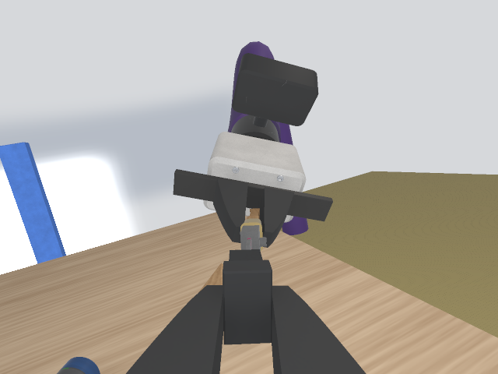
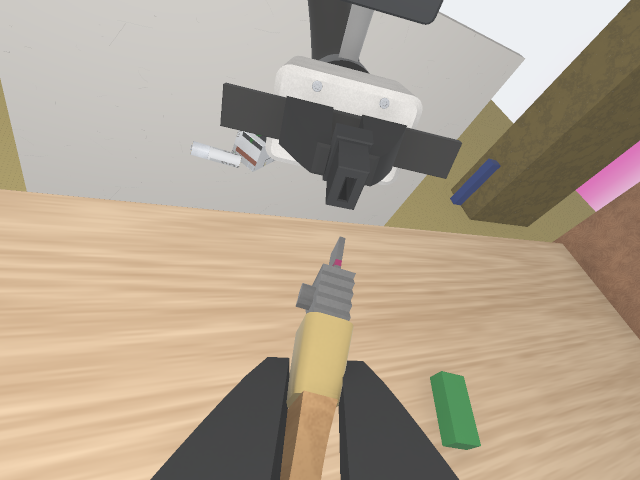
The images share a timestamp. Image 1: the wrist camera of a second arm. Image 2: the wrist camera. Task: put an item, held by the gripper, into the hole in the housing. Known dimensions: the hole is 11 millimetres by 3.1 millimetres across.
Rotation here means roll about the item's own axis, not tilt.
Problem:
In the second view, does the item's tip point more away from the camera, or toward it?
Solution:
Away
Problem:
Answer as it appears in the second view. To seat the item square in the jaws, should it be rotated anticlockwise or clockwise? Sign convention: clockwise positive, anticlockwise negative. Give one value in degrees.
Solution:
-14
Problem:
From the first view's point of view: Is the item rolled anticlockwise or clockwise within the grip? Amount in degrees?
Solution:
14° anticlockwise
